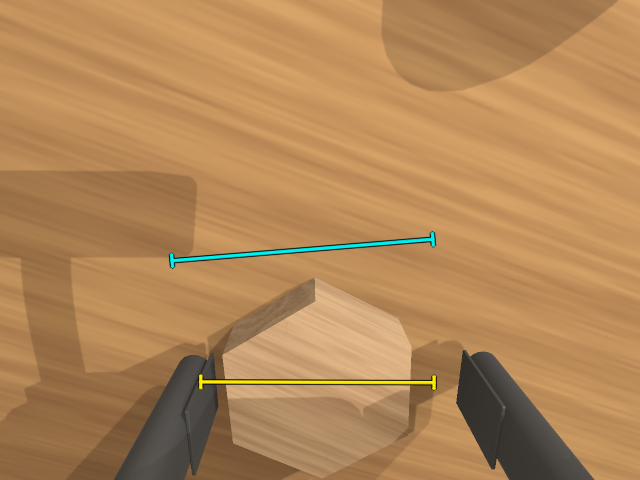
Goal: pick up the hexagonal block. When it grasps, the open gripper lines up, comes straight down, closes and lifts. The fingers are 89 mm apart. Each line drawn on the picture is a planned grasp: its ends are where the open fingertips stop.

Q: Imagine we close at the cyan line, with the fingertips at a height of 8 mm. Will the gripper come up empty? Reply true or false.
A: true
